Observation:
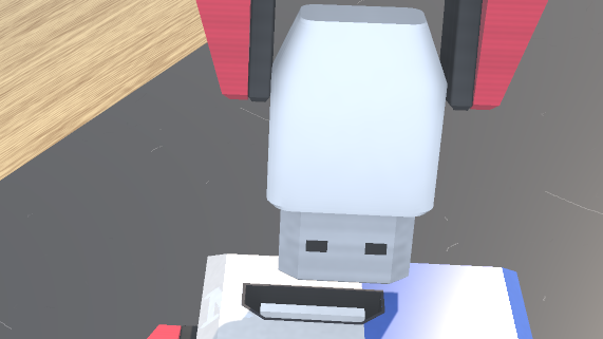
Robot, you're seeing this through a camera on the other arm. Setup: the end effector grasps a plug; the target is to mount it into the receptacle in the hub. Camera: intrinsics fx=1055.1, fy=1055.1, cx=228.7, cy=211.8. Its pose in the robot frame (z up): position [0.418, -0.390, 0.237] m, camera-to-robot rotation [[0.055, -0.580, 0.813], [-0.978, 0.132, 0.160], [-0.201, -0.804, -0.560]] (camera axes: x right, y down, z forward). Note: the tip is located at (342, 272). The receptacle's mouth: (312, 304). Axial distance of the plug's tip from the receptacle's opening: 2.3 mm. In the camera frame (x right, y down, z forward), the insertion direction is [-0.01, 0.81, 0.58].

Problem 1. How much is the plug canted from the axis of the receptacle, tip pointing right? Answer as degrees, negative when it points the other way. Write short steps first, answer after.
Tip at (342, 272)
20 mm back along its center line: (356, 97)
If it were straight, that would be at (357, 111)
The difference has a component of 2.2 px left
At about 10.24 px/mm, that's 2.2 / 10.24 = 0.2 mm
Its back end leans asin(0.2 / 20) = 1° that way, so its tip points right
Answer: 1
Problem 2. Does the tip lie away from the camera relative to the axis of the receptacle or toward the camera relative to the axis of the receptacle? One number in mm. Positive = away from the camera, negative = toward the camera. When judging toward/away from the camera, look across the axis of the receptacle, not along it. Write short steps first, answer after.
Tip at (342, 272), receptacle at (312, 304)
Gap along the axis ≈ 2.3 mm
Pushed straight in, it lands at (341, 289)
Its miss has a component of 17.4 px away from the camera
Scale that way ≈ 5.93 px/mm
Offset = 17.4 / 5.93 = 2.9 mm
Answer: 2.9
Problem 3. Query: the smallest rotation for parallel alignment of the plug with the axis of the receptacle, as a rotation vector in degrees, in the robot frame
[0, -9, -2]
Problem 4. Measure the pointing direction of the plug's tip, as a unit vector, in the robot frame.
[-0.16, 0.21, -0.96]
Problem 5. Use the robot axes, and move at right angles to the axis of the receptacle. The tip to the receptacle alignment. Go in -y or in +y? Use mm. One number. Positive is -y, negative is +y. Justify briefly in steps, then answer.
Move right ≈ -2.9 mm, along [-0.07, -0.98, -0.21]
Move away from the camera ≈ -2.9 mm, along [1.00, -0.07, -0.02]
y: -2.9 × -0.98 + -2.9 × -0.07 = 3.0 mm
Answer: -3.0
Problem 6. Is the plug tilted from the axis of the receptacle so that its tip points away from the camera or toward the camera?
toward
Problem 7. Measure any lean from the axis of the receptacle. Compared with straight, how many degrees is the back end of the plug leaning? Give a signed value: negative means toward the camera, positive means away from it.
+9°
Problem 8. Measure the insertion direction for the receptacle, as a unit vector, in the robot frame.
[0.00, 0.21, -0.98]
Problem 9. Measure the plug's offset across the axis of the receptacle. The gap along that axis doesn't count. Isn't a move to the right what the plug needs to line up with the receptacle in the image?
No
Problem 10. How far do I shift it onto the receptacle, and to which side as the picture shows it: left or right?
2.9 mm to the left
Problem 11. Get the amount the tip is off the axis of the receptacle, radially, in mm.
4.1 mm
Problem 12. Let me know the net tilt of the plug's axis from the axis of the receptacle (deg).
9°
